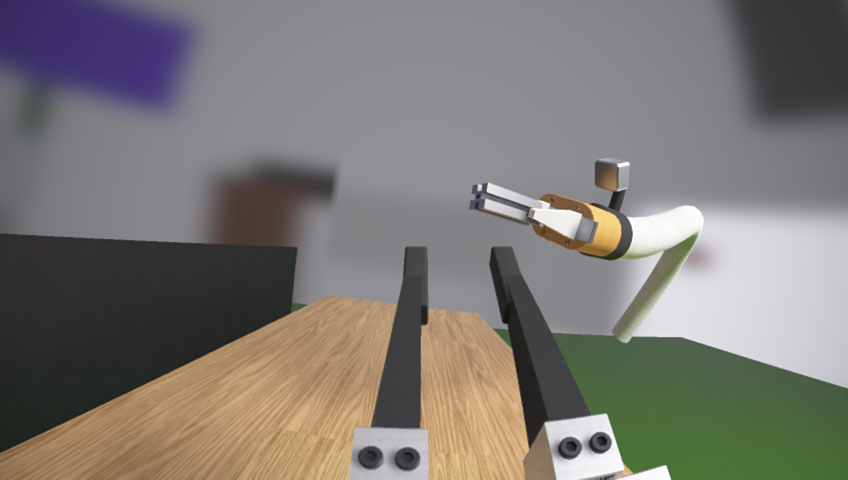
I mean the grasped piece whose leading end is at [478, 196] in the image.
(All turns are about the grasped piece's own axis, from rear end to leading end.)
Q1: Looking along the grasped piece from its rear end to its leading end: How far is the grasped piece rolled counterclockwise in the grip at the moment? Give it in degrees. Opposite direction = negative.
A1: -15

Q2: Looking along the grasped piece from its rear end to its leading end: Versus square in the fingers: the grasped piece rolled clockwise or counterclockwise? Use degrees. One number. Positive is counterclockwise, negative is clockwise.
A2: -15
